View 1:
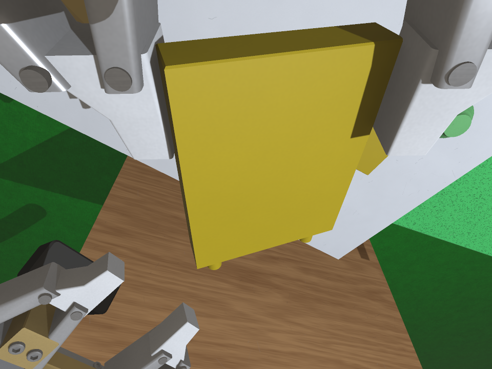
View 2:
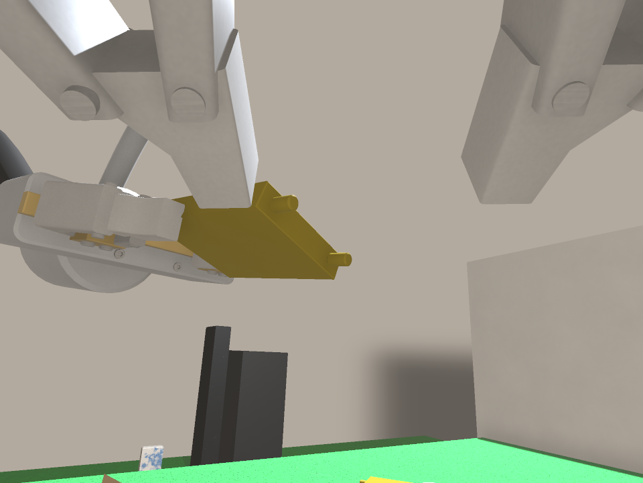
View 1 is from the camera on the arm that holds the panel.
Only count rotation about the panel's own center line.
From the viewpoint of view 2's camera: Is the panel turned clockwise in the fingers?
yes
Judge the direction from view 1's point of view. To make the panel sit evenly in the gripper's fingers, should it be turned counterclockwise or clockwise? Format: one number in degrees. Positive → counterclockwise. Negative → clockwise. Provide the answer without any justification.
-18.8
